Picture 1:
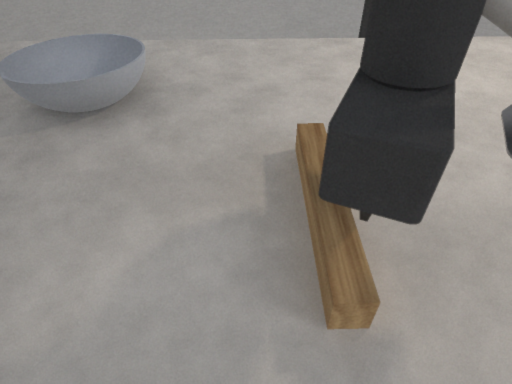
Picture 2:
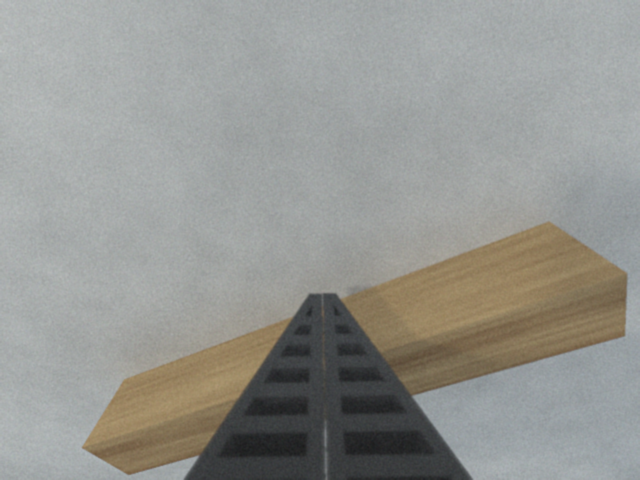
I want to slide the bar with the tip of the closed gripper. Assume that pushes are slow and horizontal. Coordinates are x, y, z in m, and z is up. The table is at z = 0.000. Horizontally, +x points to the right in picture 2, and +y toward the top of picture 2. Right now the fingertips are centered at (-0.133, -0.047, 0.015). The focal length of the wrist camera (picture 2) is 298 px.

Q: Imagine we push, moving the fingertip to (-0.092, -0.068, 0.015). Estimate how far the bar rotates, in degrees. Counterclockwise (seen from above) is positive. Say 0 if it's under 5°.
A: -16

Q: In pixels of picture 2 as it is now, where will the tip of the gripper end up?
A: (434, 342)

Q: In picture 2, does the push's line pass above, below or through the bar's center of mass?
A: Above it
